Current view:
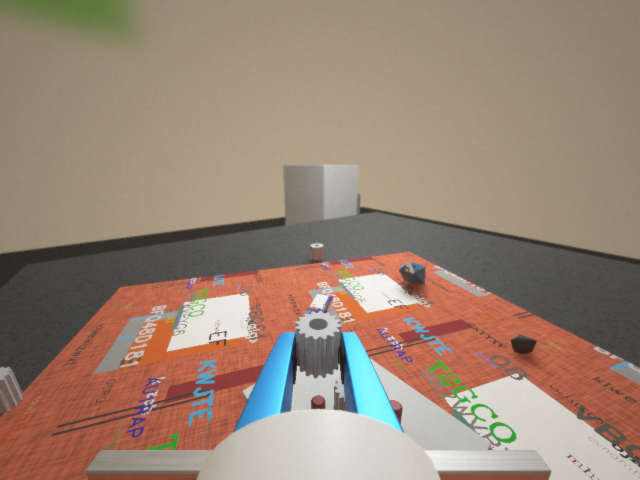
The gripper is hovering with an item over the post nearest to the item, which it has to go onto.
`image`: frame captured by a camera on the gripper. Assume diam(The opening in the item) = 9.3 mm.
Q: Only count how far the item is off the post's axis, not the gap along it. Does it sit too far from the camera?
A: Yes.
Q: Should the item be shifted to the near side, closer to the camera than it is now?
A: Yes
